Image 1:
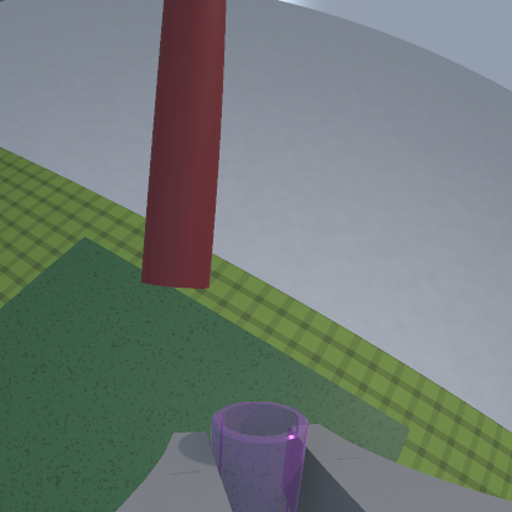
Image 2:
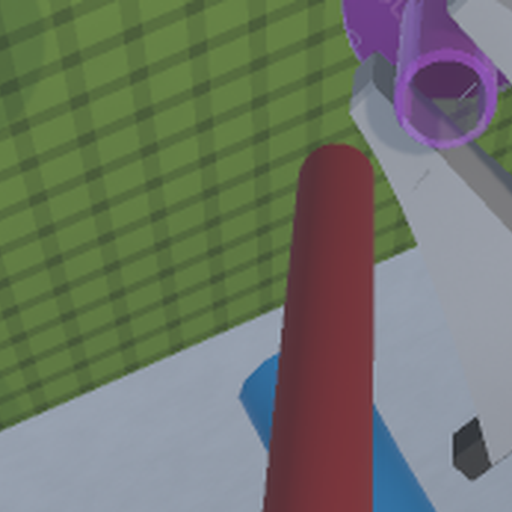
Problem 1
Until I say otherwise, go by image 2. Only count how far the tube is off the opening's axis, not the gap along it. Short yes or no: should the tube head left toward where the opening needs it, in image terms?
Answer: No
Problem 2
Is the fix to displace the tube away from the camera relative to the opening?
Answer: No
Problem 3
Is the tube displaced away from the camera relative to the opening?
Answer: Yes
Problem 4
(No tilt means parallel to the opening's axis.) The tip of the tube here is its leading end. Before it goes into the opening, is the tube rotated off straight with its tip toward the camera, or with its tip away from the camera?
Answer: It's rotated with its tip away from the camera.
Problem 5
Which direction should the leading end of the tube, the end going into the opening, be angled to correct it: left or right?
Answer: right
